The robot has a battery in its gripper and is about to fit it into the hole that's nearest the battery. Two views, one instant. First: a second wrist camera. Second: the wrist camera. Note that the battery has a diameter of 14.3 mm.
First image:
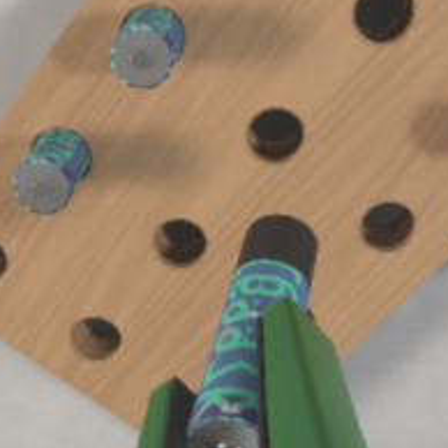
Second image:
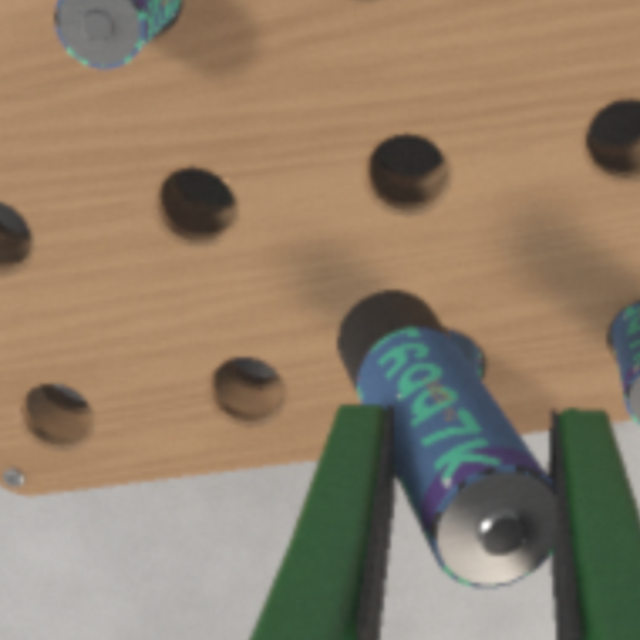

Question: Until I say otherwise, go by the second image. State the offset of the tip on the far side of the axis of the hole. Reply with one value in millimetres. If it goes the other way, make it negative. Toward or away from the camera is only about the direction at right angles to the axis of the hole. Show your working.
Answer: The second image: tip at (388, 337), hole at (407, 174)
The first image: tip at (281, 242), hole at (275, 137)
Let g be the gap along the axis, d the offset away from the second image's camera, and s the offset to the right in the second image
s ≈ 1.0 mm
In the second image it looks 22.3 mm out along the axis: 0.35 g + 0.94 d - 0.01 s = 22.3
In the first image it looks 20.0 mm out along the axis: 0.3 g - 0.86 d + 0.41 s = 20.0
Solving: g = 64.5 mm, d = -0.3 mm
Answer: -0.3

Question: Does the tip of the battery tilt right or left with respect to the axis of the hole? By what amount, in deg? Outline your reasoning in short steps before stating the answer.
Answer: Tip at (388, 337)
50 mm back along its center line: (499, 529)
If it were straight, that would be at (353, 569)
The difference has a component of 138.0 px right
At about 9.93 px/mm, that's 138.0 / 9.93 = 13.9 mm
Its back end leans asin(13.9 / 50) = 16° that way, so its tip points left
Answer: Left, 16°

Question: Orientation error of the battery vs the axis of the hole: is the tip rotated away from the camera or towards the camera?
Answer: Away

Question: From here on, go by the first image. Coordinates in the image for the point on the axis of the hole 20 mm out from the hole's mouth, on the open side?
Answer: (278, 163)

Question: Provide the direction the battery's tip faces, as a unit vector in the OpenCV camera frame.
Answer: [0.22, -0.64, 0.74]

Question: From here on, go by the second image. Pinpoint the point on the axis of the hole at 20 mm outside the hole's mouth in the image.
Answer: (400, 216)

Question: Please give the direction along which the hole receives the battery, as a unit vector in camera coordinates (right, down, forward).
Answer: [0.05, -0.44, 0.90]

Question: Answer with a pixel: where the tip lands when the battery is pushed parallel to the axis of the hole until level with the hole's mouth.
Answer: (412, 173)

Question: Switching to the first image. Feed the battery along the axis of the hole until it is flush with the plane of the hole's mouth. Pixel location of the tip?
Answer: (273, 140)
